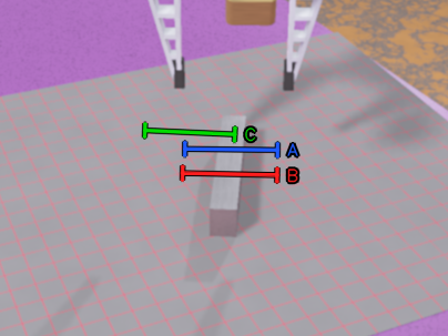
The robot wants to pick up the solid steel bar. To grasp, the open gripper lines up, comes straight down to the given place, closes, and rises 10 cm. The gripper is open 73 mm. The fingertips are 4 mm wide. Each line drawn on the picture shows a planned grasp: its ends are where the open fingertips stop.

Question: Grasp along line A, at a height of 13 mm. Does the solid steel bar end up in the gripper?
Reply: Yes.
